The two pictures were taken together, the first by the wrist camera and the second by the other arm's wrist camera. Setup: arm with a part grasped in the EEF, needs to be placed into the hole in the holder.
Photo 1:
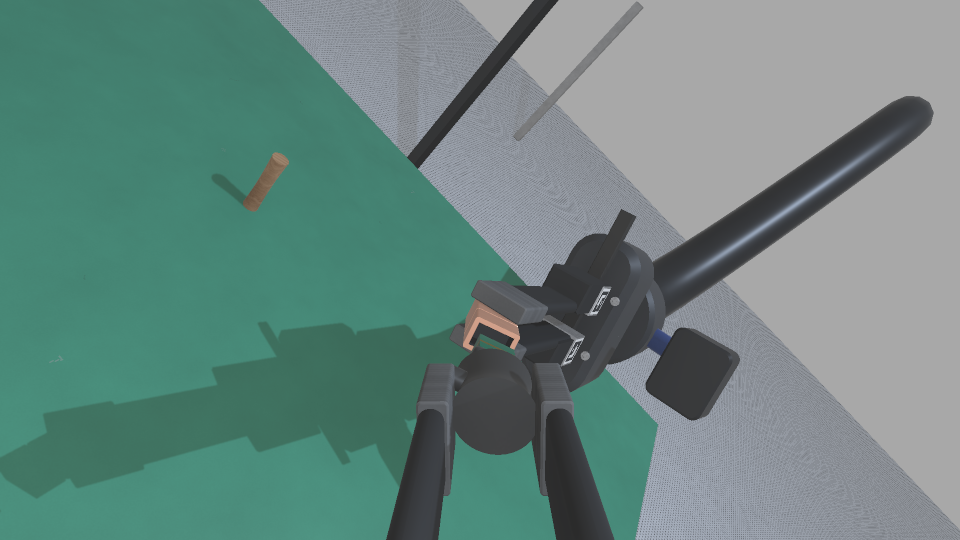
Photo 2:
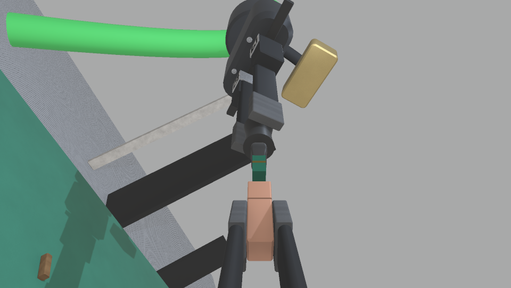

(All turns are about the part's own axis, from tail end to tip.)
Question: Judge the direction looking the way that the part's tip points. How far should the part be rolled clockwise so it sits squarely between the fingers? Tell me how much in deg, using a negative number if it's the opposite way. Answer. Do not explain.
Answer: -27
